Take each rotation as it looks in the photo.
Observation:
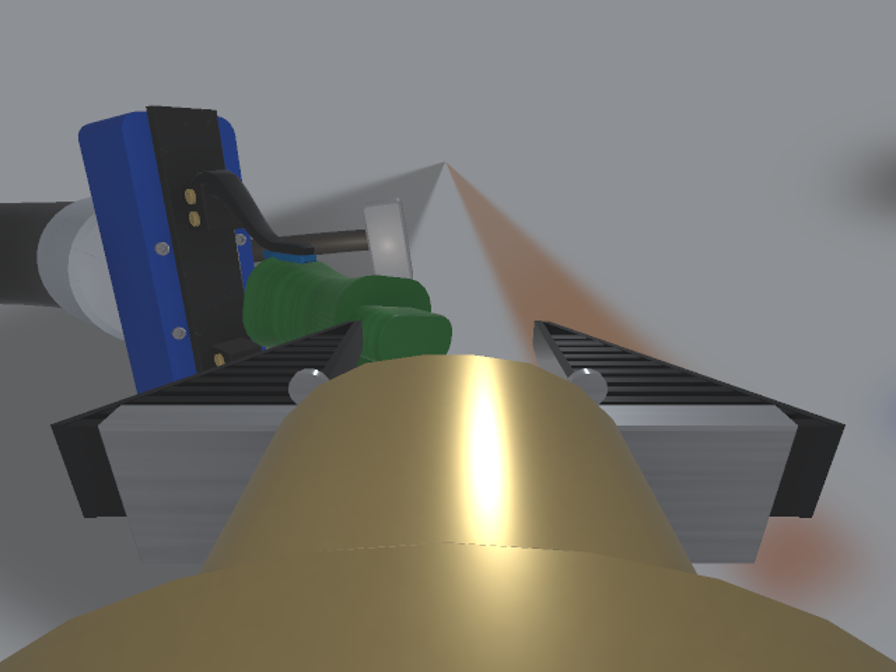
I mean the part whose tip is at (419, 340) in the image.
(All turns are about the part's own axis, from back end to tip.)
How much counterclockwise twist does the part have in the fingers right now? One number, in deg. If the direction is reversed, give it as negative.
-14.0

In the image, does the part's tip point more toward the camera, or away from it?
Toward
